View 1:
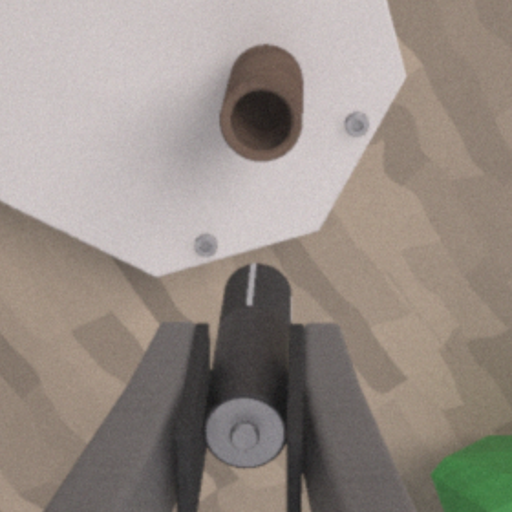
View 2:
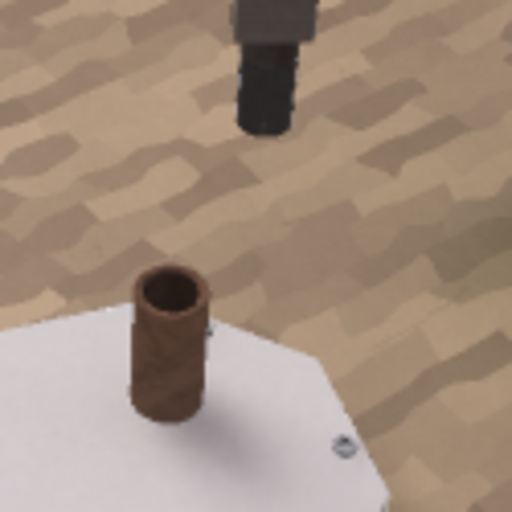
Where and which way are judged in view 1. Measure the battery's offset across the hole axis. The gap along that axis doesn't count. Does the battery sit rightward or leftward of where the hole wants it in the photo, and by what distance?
Rightward, 2.6 mm
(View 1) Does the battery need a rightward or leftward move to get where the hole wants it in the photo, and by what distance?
Leftward, 2.6 mm
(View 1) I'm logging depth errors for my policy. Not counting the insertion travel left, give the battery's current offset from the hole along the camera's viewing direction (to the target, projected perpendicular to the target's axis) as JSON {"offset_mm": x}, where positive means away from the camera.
{"offset_mm": 15.1}
